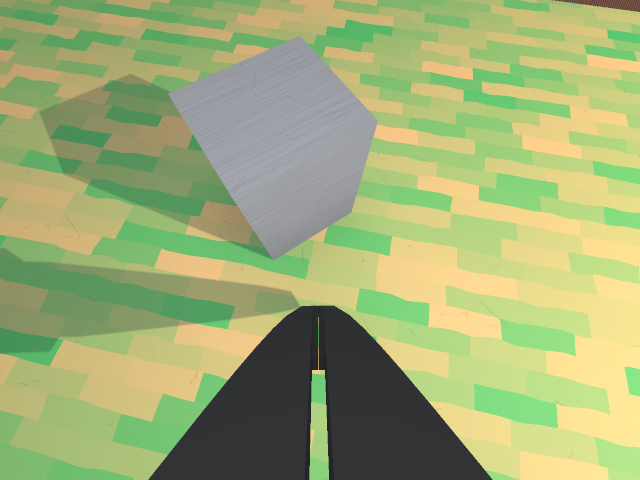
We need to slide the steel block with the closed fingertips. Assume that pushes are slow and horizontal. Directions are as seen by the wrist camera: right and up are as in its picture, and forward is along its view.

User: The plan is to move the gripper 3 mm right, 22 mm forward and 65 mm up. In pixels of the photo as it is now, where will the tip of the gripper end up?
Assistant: [324, 188]

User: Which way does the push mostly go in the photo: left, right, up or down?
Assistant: up

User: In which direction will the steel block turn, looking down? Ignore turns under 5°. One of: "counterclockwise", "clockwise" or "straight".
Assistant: counterclockwise

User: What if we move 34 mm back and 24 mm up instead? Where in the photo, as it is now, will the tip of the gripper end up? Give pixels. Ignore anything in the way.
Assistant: [317, 271]

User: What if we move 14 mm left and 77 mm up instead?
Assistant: [290, 155]

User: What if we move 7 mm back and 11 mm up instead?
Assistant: [317, 292]
